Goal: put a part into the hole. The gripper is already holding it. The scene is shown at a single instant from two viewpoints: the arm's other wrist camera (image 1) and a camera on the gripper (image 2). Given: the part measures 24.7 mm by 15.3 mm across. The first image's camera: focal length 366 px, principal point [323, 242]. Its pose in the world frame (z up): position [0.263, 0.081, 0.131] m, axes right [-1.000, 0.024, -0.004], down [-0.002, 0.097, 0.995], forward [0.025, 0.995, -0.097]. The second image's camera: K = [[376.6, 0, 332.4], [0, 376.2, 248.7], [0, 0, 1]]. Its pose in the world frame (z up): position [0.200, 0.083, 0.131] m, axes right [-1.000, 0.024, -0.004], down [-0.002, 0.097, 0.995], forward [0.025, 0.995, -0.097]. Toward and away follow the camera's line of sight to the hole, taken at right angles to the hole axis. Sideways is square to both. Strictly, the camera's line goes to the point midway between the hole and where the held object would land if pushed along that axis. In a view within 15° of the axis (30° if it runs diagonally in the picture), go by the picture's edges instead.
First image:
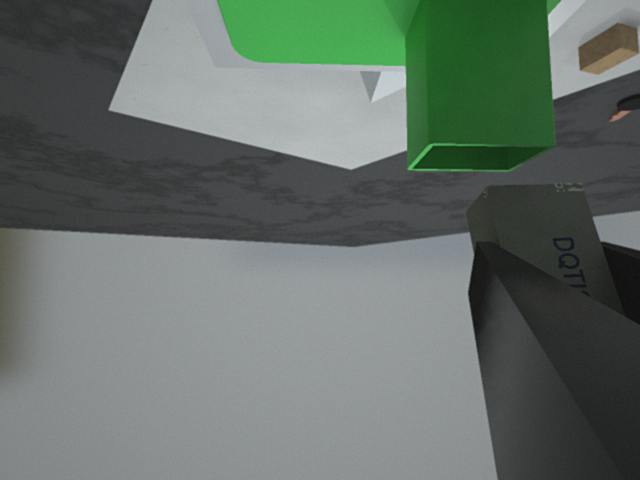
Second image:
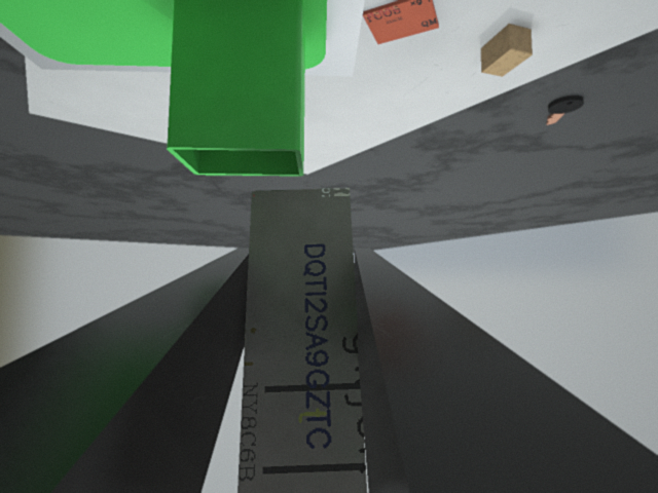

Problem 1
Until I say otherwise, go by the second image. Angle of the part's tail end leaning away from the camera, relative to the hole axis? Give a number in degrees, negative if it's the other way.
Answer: -15.6
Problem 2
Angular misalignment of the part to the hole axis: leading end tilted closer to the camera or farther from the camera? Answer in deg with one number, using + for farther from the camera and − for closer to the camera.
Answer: 15.6
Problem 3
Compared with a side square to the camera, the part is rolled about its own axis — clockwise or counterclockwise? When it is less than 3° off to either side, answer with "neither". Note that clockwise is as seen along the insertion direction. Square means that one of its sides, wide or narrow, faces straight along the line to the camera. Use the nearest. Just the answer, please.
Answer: counterclockwise
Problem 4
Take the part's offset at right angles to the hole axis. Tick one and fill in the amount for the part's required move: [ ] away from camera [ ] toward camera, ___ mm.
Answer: Toward camera, 4.5 mm
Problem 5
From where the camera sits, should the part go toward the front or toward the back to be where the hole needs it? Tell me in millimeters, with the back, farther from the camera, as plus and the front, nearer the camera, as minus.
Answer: -4.5 mm
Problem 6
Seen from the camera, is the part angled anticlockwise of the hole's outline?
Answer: Yes
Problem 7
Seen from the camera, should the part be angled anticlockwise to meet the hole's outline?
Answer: No
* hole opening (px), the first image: [474, 159]
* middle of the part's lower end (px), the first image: [519, 197]
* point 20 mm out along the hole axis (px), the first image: [477, 234]
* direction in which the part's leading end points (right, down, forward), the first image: [-0.04, -0.93, 0.36]
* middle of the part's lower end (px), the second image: [303, 202]
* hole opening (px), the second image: [242, 163]
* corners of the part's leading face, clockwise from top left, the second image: [251, 190], [349, 186], [347, 213], [262, 216]
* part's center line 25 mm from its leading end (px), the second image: [303, 292]
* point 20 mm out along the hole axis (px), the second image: [240, 240]
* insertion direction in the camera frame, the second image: [0.00, -1.00, 0.10]
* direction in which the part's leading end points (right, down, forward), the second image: [-0.04, -0.93, 0.36]
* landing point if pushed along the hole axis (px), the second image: [303, 171]
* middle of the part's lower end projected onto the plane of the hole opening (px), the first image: [517, 167]
